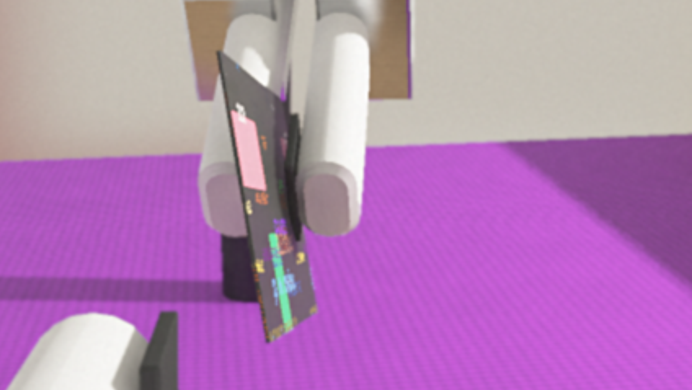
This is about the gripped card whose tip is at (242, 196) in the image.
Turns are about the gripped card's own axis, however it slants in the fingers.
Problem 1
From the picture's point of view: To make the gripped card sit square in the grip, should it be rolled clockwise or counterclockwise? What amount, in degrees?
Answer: clockwise, 10 deg

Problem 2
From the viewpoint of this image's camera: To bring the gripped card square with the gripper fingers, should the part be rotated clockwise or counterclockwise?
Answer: clockwise
